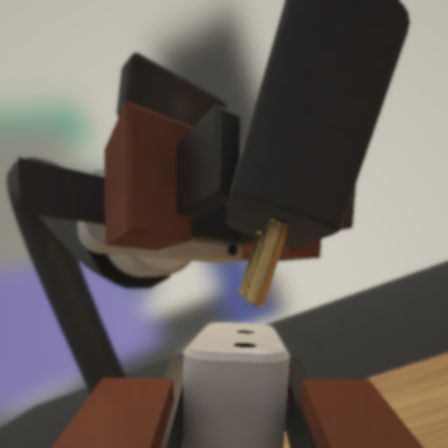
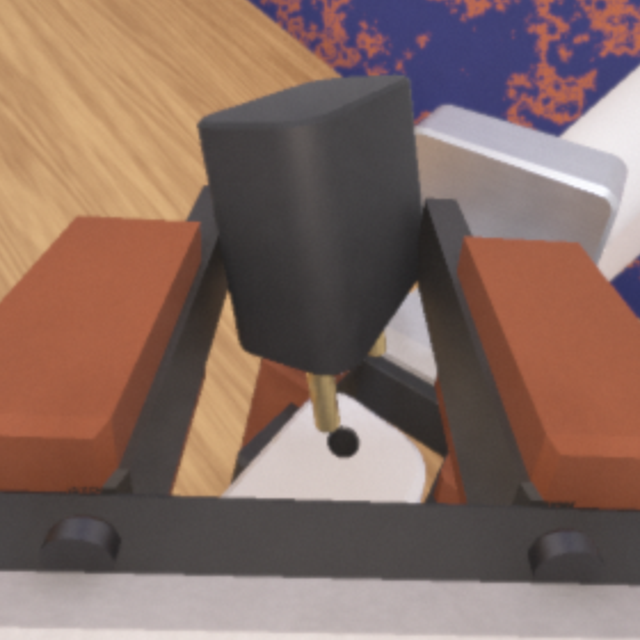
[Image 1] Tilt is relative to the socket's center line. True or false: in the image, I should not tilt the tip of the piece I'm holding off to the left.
True

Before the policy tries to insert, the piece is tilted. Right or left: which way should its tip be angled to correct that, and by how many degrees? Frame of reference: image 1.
Right, 15 degrees

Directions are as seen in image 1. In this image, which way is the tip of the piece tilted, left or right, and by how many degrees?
Left, 15 degrees

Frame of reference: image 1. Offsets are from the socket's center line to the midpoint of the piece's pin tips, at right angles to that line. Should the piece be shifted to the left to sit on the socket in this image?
Yes

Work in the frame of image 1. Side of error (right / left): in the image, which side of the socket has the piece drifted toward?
Right

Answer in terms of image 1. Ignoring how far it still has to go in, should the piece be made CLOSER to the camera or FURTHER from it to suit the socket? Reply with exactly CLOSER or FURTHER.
FURTHER

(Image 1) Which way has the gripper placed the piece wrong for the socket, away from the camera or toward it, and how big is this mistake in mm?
Toward the camera, 12.0 mm.
